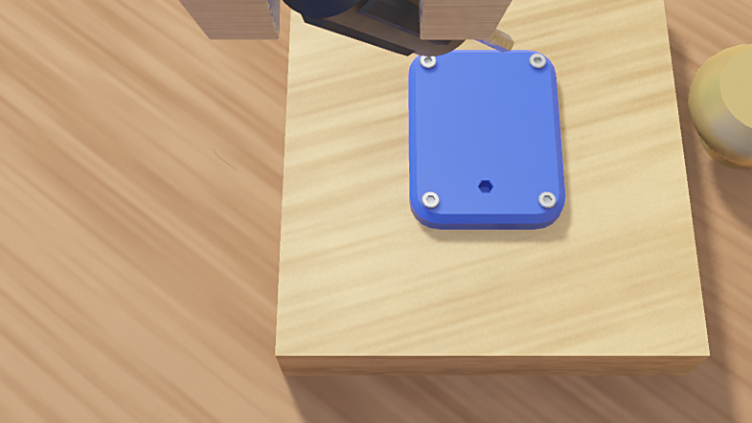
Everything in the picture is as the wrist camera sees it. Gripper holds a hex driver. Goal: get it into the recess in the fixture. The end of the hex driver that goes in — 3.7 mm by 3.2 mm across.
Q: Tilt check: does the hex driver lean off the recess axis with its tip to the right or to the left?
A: Right
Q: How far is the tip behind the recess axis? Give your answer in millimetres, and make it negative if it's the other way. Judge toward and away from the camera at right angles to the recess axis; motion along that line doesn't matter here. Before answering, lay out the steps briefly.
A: Tip at (506, 43), recess at (485, 186)
Gap along the axis ≈ 73.3 mm
Pushed straight in, it lands at (476, 190)
Its miss has a component of 6.1 px toward the viewer
Scale that way ≈ 3.42 px/mm
Offset = 6.1 / 3.42 = 1.8 mm
=> -1.8
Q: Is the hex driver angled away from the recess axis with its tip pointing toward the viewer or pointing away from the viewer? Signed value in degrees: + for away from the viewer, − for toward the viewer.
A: 28
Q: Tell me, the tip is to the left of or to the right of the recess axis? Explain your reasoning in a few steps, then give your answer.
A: Tip at (506, 43), recess at (485, 186)
Gap along the axis ≈ 73.3 mm
Pushed straight in, it lands at (476, 190)
Its miss has a component of 8.3 px to the left
Scale that way ≈ 3.77 px/mm
Offset = 8.3 / 3.77 = 2.2 mm
=> Left
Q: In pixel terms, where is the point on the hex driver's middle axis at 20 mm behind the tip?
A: (475, 29)
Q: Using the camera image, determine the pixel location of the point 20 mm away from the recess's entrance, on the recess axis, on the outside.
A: (493, 154)
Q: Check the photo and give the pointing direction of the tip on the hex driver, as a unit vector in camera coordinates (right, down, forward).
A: [0.38, 0.00, 0.92]
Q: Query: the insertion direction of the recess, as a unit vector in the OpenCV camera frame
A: [0.00, 0.40, 0.92]
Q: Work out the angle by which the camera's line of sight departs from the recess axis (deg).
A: 24
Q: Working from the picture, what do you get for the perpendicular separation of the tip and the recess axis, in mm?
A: 2.8
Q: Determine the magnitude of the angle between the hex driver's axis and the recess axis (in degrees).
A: 32
